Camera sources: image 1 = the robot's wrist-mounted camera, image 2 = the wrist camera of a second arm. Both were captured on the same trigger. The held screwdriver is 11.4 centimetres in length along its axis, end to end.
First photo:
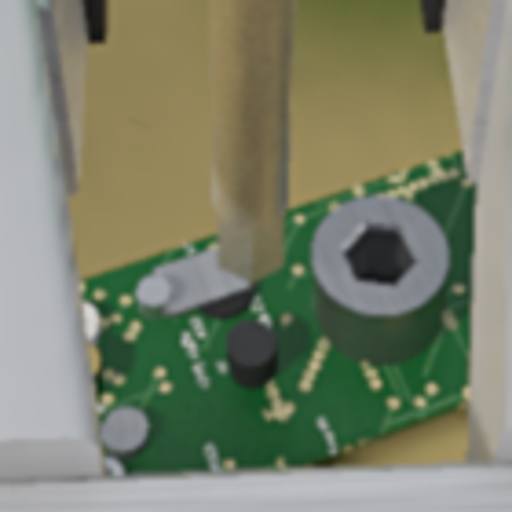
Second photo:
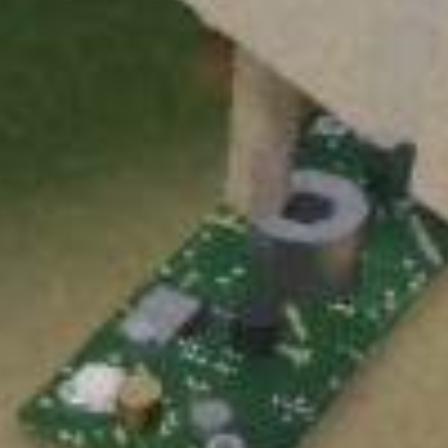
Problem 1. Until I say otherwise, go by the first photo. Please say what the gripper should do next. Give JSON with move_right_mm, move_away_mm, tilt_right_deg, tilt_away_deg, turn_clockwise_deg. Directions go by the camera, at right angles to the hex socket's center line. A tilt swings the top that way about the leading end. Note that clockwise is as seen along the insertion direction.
{"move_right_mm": 14.4, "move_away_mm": 6.8, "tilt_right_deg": -3, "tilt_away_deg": 0, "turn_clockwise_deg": -18}
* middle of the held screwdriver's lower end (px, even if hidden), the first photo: (249, 253)
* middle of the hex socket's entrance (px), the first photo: (379, 253)
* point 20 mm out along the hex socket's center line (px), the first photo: (381, 144)
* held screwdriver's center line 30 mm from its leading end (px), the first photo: (252, 74)
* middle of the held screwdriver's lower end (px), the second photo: (257, 202)
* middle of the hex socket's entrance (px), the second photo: (306, 204)
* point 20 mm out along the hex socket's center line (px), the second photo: (313, 71)
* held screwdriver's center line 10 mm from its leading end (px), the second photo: (263, 131)
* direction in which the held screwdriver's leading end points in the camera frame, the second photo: [-0.05, 0.83, 0.55]
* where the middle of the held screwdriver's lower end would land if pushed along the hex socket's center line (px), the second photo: (254, 272)
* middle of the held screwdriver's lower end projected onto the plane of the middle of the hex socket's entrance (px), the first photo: (253, 308)
